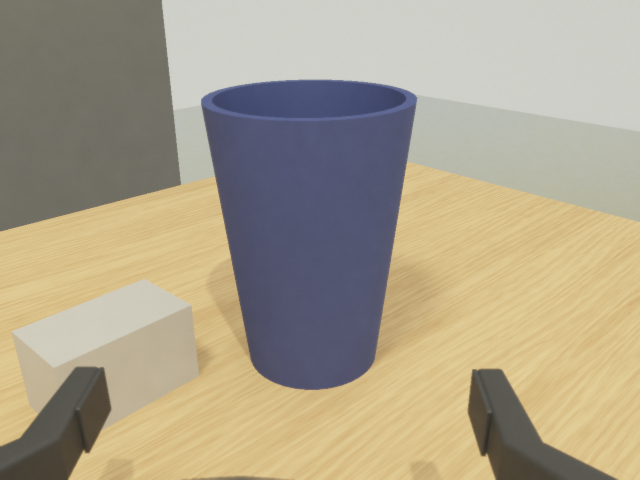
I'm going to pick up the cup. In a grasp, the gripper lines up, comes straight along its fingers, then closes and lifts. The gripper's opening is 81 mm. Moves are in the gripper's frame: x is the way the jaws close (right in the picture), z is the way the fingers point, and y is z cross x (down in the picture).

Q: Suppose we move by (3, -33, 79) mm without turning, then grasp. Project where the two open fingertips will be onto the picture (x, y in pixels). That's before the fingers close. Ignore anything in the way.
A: (186, 151) and (438, 151)

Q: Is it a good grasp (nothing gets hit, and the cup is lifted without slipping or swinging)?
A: Yes

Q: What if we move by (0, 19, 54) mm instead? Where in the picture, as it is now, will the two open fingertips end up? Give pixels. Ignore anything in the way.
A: (174, 329) and (428, 330)

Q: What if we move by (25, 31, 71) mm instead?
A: (261, 334) and (492, 334)
